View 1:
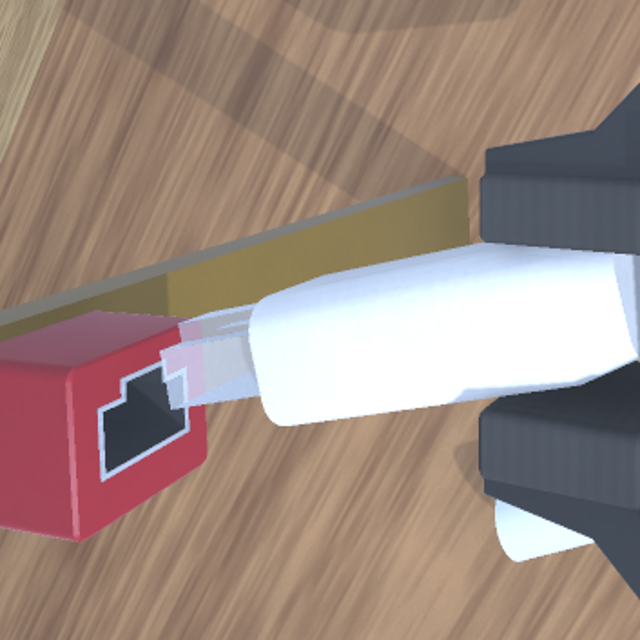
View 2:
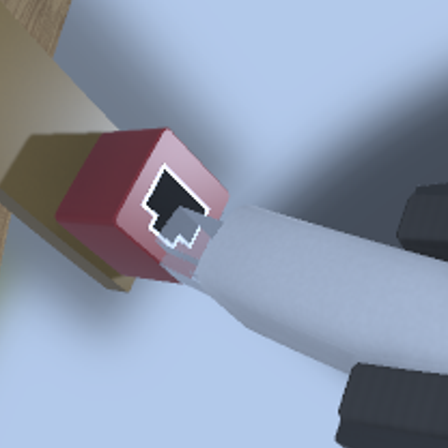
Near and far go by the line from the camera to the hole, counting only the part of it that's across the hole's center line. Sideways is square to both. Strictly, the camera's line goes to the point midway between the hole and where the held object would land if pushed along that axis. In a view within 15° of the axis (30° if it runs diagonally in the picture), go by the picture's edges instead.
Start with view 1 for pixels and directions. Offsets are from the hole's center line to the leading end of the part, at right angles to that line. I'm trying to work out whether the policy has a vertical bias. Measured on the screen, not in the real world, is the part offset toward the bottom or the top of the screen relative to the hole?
Top
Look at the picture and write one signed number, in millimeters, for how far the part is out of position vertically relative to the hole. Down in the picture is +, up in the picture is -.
-7.0 mm
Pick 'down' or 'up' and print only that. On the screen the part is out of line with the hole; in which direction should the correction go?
down
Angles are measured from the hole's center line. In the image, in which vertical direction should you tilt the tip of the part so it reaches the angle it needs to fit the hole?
Up
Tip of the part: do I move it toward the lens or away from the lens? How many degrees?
Toward the lens, 5°
